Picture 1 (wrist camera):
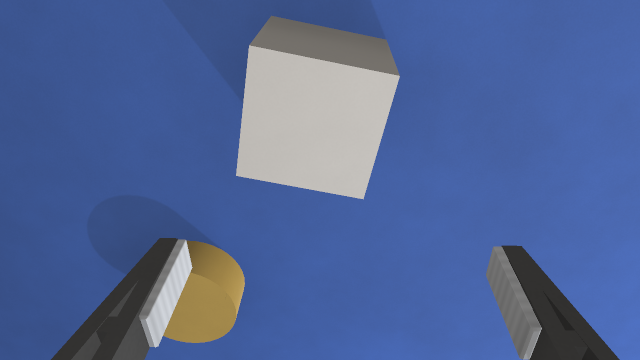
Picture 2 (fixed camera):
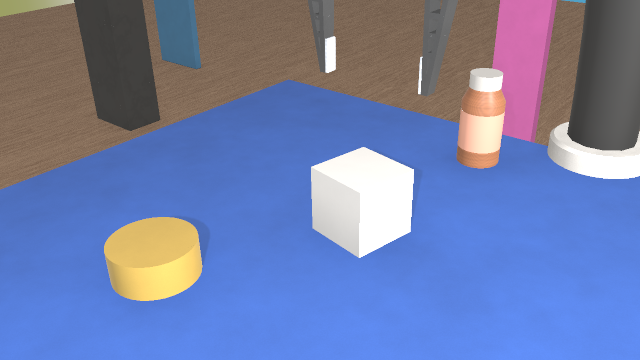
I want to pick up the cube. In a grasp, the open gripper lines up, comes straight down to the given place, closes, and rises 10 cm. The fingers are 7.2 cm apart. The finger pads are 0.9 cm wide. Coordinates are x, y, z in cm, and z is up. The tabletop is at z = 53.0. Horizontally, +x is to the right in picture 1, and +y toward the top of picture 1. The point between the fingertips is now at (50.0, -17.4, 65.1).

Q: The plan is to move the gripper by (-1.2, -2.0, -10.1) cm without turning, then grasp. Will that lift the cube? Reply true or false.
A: true

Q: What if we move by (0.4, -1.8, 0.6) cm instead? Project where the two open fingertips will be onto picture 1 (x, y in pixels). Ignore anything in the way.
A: (211, 322) and (499, 331)

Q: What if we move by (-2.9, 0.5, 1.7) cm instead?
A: (21, 286) and (371, 296)
